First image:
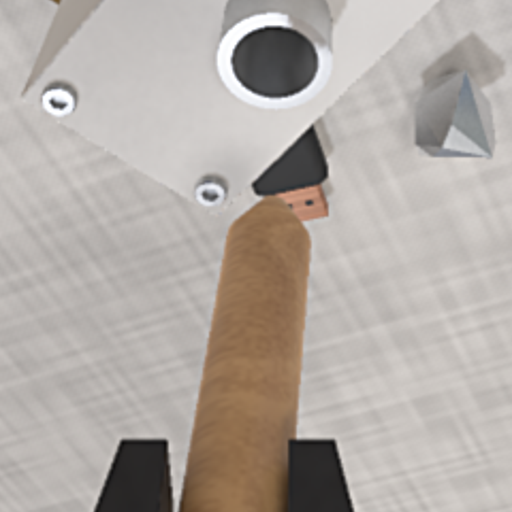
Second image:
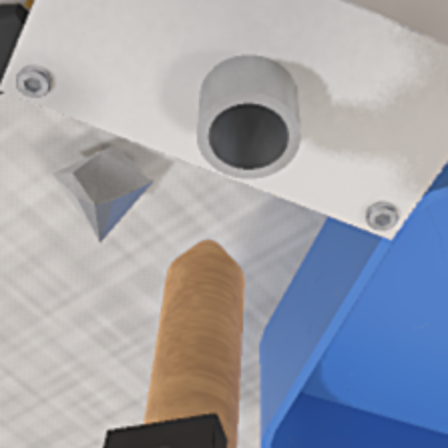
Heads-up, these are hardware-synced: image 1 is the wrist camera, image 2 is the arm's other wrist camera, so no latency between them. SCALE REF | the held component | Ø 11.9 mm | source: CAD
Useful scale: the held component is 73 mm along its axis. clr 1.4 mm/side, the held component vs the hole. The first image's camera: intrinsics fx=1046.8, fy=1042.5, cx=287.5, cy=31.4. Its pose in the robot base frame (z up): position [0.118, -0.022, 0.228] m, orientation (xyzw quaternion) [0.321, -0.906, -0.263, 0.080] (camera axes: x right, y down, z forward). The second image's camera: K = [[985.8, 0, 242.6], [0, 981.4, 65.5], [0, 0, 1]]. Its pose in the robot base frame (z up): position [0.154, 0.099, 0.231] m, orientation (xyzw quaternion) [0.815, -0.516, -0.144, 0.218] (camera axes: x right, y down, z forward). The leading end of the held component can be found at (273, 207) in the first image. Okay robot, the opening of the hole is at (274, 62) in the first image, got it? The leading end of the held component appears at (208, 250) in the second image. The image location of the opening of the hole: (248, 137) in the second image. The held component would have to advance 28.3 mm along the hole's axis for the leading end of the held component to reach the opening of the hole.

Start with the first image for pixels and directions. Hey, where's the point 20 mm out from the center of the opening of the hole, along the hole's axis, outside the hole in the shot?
(270, 136)

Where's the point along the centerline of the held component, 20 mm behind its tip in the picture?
(259, 311)

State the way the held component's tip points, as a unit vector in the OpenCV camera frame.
[0.07, -0.53, 0.84]

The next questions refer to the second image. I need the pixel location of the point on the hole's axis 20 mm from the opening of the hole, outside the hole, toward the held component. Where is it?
(248, 206)

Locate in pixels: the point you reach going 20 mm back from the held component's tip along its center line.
(199, 341)

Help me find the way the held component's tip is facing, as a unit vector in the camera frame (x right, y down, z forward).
[0.03, -0.46, 0.89]

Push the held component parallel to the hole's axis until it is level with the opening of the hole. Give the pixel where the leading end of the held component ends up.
(214, 147)

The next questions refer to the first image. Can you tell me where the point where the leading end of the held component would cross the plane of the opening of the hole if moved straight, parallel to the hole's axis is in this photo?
(279, 94)

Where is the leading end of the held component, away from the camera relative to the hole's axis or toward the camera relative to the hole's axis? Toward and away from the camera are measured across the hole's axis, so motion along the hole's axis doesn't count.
away

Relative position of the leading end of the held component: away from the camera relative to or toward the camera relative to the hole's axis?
away

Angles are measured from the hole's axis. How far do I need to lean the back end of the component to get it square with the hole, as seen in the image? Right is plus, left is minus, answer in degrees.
3°

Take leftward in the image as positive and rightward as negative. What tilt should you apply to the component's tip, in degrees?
3°
